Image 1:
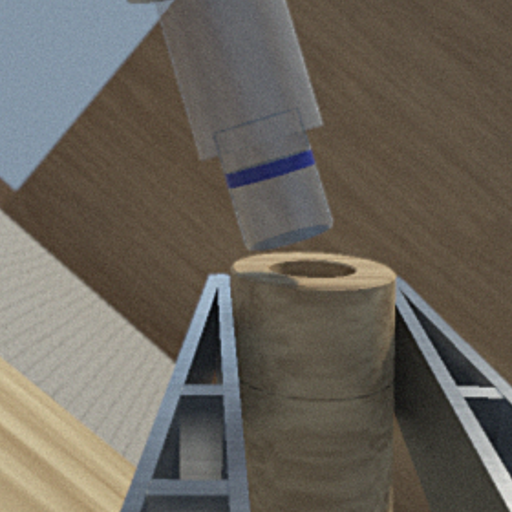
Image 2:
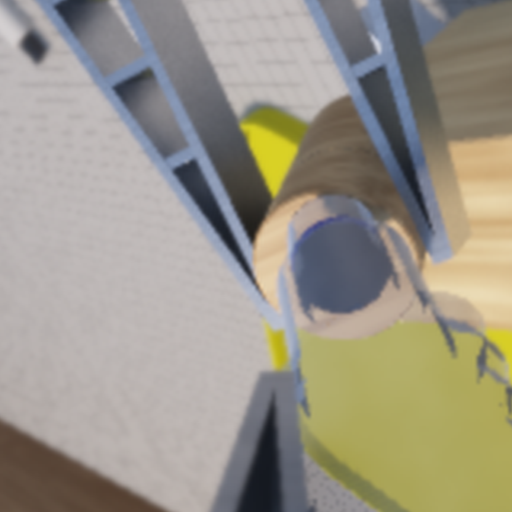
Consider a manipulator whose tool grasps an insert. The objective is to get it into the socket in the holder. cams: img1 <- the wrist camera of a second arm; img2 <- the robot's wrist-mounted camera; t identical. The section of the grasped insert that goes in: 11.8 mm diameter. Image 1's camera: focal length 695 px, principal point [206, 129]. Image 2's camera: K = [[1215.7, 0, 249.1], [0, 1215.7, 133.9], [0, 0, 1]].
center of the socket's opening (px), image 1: [311, 267]
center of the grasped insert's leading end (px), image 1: [289, 237]
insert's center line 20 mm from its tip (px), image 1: [246, 91]
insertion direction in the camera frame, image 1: [-0.01, 1.00, 0.01]
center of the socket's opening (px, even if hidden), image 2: [335, 267]
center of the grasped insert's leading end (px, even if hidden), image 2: [331, 236]
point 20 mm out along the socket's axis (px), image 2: [308, 349]
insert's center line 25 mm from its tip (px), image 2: [359, 322]
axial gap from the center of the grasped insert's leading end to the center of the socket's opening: 5.3 mm
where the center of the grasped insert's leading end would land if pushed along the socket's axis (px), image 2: [337, 218]
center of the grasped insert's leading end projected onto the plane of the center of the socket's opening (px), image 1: [289, 277]
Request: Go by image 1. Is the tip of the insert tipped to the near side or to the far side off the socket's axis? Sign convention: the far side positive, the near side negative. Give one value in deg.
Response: -1
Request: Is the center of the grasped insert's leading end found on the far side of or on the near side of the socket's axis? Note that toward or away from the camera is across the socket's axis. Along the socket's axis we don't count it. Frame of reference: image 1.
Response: near side
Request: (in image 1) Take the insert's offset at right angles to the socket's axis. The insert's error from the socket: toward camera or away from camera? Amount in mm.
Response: Toward camera, 6.8 mm.
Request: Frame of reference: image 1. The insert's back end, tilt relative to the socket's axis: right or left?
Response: left
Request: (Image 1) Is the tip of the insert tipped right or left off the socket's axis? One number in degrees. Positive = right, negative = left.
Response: 17
